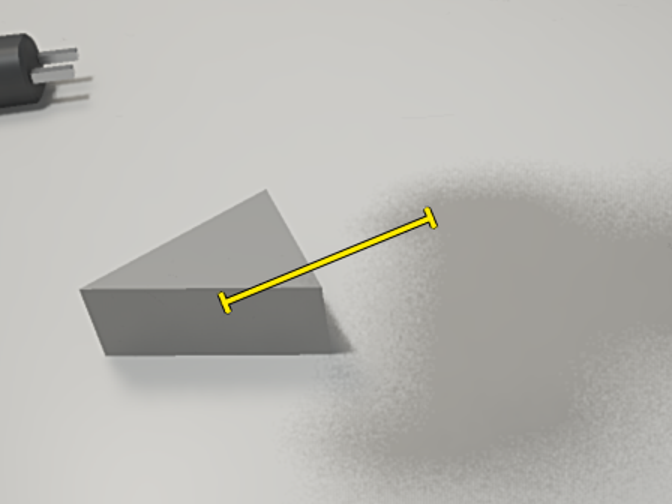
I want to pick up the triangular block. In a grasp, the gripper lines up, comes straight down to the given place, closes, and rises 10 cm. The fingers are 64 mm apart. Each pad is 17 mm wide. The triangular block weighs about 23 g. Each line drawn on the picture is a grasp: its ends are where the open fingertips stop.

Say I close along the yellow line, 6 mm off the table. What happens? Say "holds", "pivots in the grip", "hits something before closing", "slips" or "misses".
hits something before closing
